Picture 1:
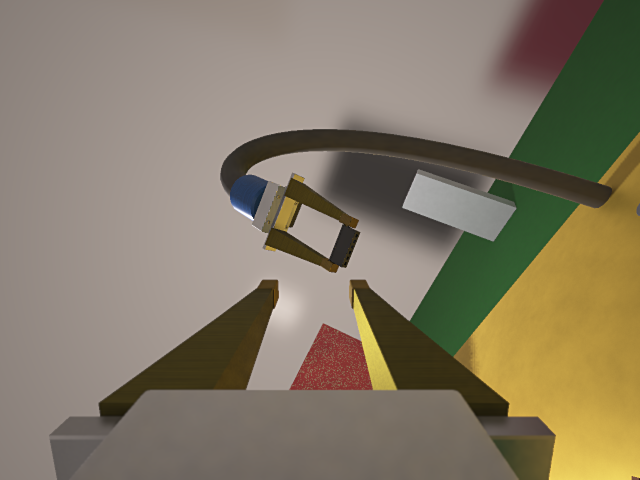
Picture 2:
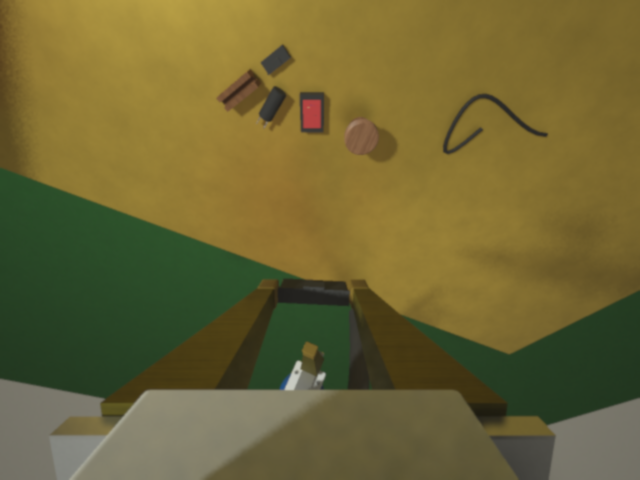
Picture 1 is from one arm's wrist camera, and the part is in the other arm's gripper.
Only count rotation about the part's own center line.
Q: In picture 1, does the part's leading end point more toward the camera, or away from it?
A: toward

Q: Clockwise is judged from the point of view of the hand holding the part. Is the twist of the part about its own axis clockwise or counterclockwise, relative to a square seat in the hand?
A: clockwise

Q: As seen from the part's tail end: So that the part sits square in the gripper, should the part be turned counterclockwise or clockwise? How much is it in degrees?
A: counterclockwise, 3°
